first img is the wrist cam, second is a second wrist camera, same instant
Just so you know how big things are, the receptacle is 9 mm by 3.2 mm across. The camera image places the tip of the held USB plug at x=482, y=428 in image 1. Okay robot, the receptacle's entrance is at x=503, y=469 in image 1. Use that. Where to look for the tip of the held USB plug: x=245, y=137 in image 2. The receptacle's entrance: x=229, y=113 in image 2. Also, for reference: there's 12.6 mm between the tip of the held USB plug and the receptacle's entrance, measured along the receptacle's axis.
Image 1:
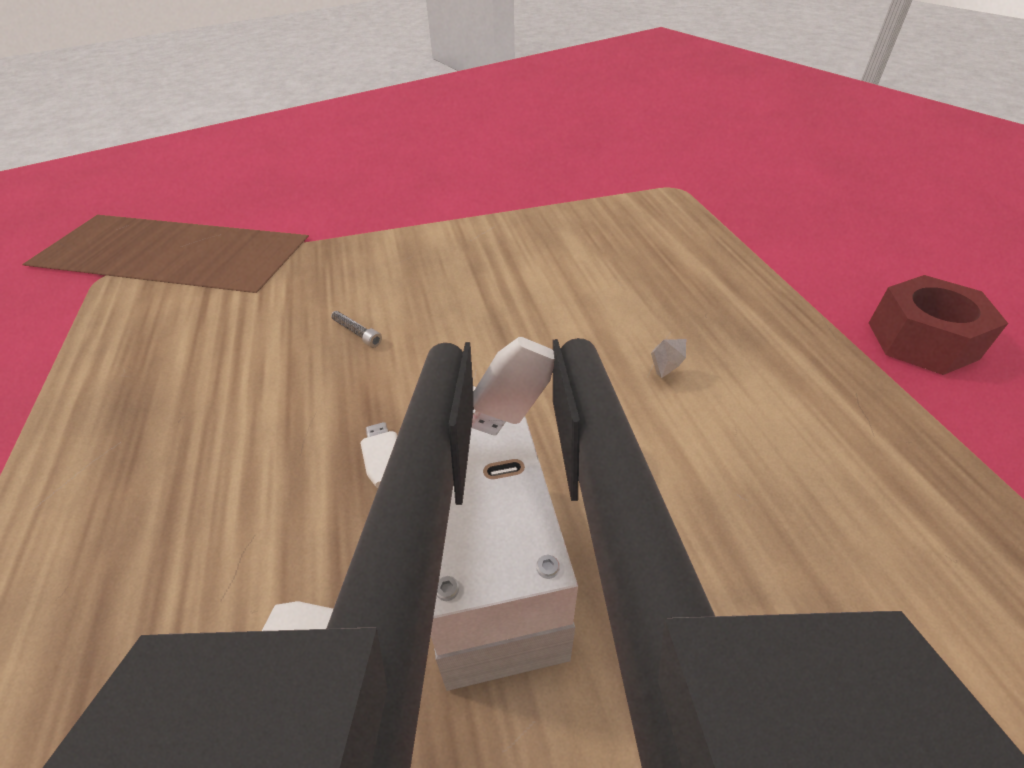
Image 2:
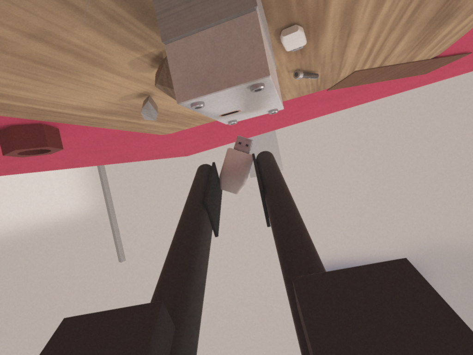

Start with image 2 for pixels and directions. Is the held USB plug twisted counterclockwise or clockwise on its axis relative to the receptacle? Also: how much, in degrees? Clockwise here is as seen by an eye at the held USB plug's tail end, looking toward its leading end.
Clockwise, 11°
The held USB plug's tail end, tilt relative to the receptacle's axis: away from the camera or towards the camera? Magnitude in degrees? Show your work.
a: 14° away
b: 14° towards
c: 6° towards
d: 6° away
If it were straight, the held USB plug would be seen about 83° from end-on
It's seen about 89° from end-on
Its tail end leans 89 - 83 = 6° away from the camera, so its leading end points towards the camera
Final answer: d
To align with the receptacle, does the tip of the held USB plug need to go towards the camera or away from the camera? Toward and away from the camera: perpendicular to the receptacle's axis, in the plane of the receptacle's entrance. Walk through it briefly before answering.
Image 2: leading end at x=245, y=137, receptacle at x=229, y=113
Image 1: leading end at x=482, y=428, receptacle at x=503, y=469
Let g be the gap along the axis, d the offset away from image 2's camera, and s the offset to the right in image 2
s ≈ 5.1 mm
In image 2 it looks 12.9 mm out along the axis: 0.98 g + 0.22 d = 12.9
In image 1 it looks 10.3 mm out along the axis: 0.59 g + 0.8 d + 0.05 s = 10.3
Solving: g = 12.4 mm, d = 3.4 mm
Final answer: Towards
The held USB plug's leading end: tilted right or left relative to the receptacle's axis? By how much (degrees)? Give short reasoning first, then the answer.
Leading end at x=245, y=137
20 mm back along its center line: x=233, y=176
If it were straight, that would be at x=253, y=177
The difference has a component of 19.5 px left
At about 2.01 px/mm, that's 19.5 / 2.01 = 9.7 mm
Its tail end leans asin(9.7 / 20) = 29° that way, so its leading end points right
Final answer: Right, 29°
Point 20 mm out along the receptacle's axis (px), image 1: x=501, y=418
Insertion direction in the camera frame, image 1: [0.02, 0.71, 0.71]
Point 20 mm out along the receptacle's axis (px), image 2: x=238, y=154
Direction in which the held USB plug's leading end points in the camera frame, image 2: [0.29, -0.95, -0.15]
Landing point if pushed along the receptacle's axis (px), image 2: x=240, y=112
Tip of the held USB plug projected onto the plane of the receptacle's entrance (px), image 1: x=485, y=459
